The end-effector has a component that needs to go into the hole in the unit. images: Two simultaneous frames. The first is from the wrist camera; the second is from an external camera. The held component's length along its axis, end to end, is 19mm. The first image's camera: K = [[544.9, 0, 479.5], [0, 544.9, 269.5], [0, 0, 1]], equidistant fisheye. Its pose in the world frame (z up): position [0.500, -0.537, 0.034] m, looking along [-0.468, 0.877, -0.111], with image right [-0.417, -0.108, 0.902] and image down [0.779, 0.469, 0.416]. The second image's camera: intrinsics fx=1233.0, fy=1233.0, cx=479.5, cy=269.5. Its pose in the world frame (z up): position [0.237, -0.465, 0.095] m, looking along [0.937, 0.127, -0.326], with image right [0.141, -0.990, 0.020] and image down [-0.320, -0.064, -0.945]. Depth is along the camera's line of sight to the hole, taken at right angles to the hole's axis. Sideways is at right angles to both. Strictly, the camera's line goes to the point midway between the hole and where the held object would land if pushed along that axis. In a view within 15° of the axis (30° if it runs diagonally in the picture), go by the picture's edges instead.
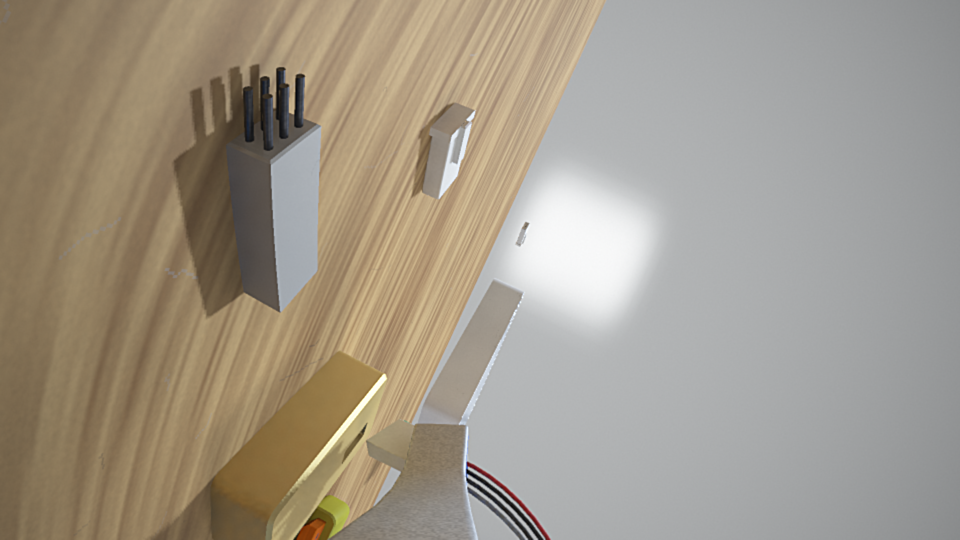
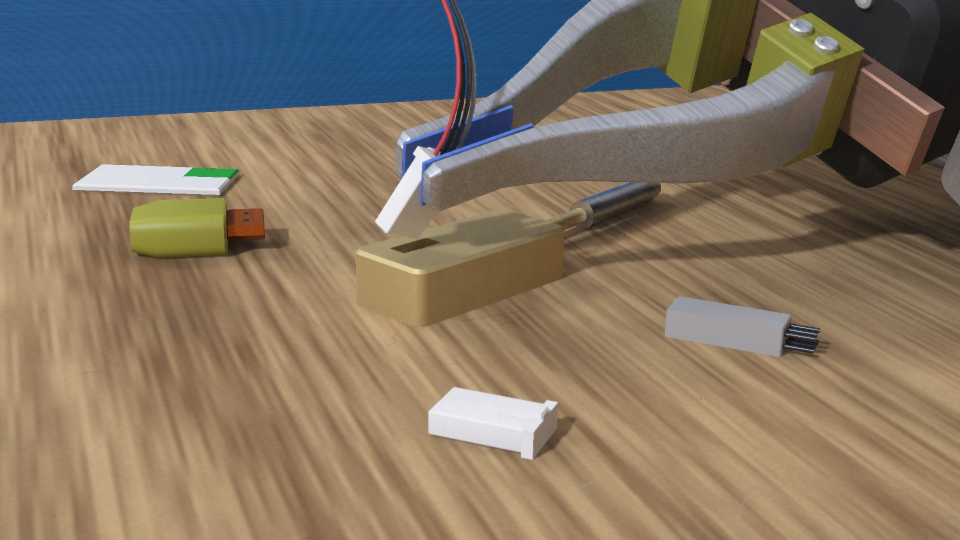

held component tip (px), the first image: [383, 436]
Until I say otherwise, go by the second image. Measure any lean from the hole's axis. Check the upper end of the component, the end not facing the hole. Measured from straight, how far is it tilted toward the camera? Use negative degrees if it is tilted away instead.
4°
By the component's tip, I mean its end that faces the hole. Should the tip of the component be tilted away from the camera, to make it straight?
No
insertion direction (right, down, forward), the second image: [-0.02, 0.95, 0.33]
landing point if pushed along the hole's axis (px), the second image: [396, 251]
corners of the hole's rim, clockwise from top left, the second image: [389, 248], [426, 237], [441, 242], [404, 253]
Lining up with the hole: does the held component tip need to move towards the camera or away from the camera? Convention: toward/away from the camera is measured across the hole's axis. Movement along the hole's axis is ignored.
away
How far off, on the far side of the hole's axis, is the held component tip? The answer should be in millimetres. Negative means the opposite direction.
-4.0
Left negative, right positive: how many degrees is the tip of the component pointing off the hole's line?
-31°
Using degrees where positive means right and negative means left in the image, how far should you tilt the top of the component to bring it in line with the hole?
-31°
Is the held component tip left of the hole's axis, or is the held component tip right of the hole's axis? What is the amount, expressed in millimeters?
left, 4.1 mm
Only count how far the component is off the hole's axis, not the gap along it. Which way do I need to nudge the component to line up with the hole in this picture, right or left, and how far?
Right, 4.1 mm
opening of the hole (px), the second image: [415, 245]
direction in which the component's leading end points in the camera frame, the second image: [-0.53, 0.79, 0.31]
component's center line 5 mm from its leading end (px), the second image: [408, 212]
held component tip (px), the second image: [396, 230]
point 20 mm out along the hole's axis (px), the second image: [416, 155]
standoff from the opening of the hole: 4.5 mm
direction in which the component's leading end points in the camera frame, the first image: [-0.81, -0.15, 0.57]
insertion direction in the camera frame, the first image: [-0.90, -0.42, 0.11]
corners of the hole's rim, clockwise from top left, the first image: [368, 421], [363, 434], [341, 465], [345, 451]
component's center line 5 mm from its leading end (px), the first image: [399, 444]
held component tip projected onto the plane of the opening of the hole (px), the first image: [366, 427]
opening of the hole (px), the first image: [354, 442]
